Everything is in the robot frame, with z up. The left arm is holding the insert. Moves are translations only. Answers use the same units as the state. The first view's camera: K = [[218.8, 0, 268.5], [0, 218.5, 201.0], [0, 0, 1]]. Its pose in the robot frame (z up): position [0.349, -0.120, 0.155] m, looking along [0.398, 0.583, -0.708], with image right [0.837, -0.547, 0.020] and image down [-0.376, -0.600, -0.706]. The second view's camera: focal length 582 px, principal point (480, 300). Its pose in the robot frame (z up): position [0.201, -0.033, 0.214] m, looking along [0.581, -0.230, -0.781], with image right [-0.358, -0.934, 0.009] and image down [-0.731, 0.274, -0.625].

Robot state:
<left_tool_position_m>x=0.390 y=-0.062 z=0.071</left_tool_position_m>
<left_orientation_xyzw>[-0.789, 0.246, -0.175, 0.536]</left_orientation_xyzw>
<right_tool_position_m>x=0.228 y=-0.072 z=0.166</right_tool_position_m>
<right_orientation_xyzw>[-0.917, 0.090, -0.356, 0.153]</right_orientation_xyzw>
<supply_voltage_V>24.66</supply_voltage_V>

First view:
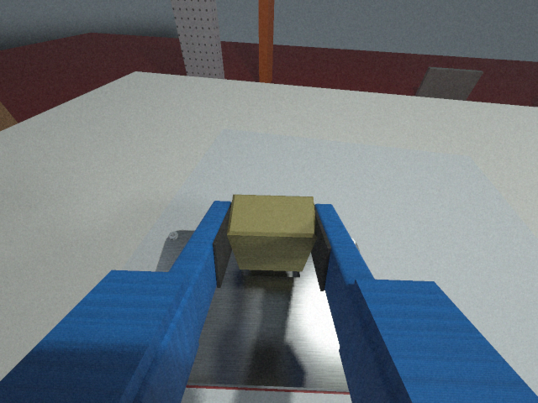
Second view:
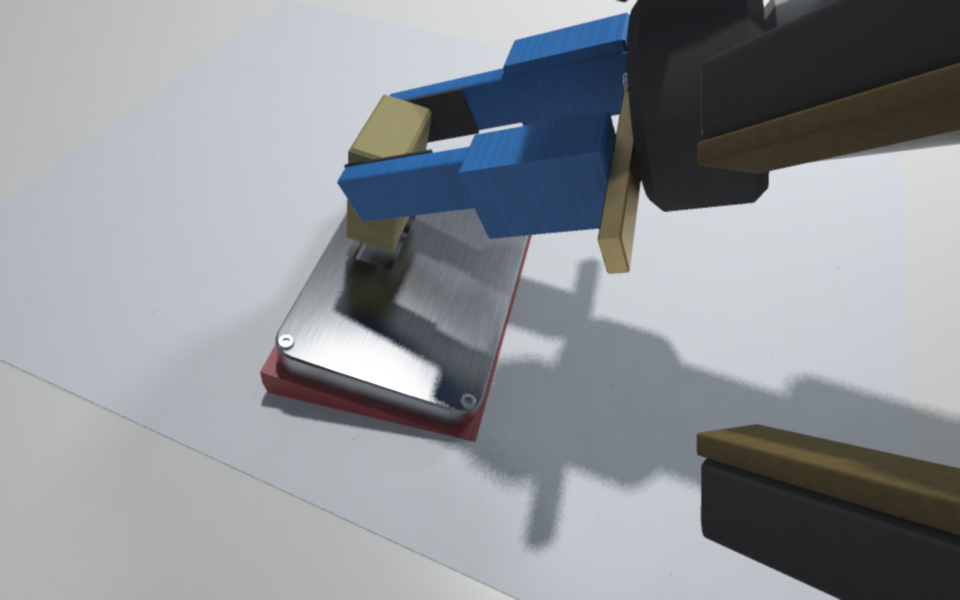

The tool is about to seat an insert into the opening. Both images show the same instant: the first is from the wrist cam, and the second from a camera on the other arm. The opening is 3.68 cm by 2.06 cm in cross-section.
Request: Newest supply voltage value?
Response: 24.66 V
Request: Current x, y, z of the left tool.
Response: x=0.390 y=-0.062 z=0.071
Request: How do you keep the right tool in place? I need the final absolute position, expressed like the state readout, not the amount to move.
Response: x=0.228 y=-0.072 z=0.166
